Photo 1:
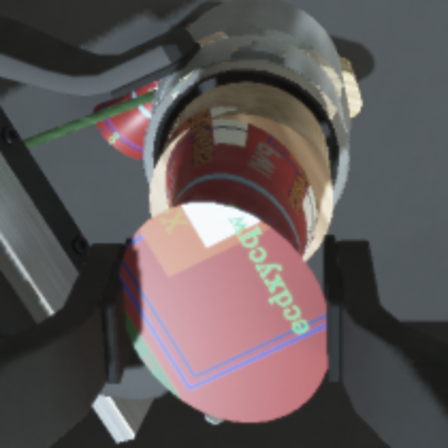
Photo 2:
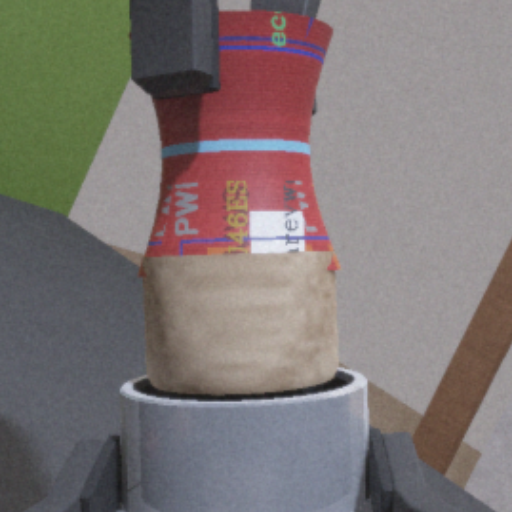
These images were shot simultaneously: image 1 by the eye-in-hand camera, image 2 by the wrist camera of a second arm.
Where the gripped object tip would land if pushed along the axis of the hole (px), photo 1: (247, 157)
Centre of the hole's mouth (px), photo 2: (244, 380)
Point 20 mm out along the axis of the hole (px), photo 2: (241, 257)
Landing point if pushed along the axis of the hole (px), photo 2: (243, 379)
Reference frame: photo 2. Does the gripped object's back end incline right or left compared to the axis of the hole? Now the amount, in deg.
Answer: 0°
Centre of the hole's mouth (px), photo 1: (246, 158)
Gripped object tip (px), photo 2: (243, 378)
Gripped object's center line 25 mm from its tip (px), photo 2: (238, 224)
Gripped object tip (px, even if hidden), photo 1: (247, 157)
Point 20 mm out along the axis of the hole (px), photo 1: (240, 203)
